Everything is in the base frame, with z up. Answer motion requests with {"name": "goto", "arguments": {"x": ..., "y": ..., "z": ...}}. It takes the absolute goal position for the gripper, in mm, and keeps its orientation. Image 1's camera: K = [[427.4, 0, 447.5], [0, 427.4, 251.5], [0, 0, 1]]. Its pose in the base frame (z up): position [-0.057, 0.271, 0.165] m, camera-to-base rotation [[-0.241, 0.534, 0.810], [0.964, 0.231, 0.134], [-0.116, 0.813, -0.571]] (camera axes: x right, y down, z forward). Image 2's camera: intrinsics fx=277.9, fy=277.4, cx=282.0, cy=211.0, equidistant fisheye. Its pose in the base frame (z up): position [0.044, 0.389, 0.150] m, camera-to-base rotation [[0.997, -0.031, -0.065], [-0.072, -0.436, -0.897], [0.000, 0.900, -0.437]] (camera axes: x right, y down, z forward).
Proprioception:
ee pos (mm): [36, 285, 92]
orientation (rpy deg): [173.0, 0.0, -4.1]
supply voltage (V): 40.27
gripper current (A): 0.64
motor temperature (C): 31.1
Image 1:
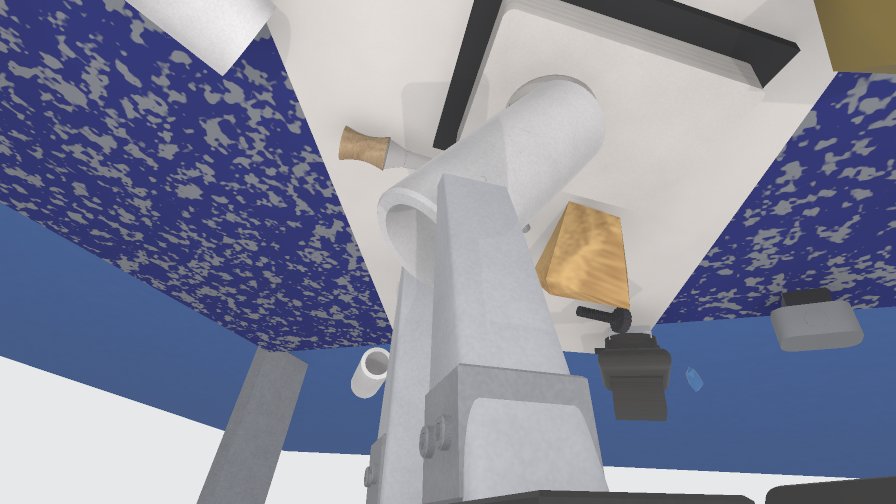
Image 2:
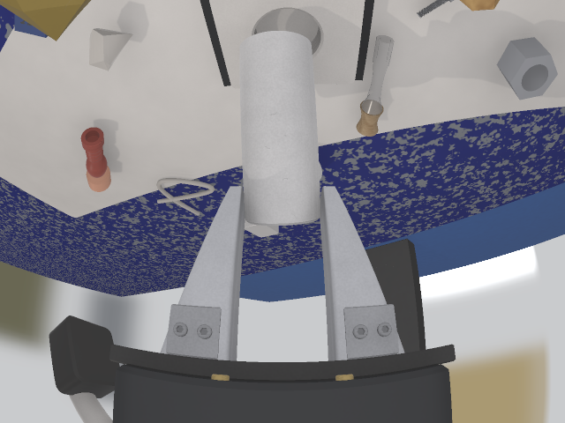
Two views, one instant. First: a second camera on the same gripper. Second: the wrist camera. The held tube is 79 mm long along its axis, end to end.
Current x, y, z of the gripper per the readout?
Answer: [36, 285, 92]
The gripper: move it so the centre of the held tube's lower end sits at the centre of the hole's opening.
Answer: {"name": "goto", "arguments": {"x": 42, "y": 283, "z": 80}}
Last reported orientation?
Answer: [173.0, 0.0, -4.1]
